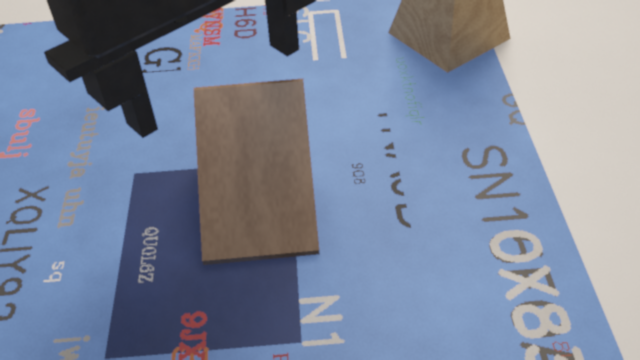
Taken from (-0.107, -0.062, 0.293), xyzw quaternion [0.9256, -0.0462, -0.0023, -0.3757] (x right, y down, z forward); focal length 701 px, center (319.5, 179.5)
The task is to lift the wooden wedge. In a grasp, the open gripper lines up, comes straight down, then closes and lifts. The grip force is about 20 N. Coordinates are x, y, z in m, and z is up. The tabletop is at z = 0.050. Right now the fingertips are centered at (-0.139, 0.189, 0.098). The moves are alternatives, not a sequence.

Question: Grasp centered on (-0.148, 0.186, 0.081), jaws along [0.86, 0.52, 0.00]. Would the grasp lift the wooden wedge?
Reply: No

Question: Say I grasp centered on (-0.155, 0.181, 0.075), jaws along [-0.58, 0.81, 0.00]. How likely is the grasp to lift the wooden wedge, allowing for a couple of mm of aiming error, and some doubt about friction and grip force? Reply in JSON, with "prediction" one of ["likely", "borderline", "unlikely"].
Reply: {"prediction": "unlikely"}
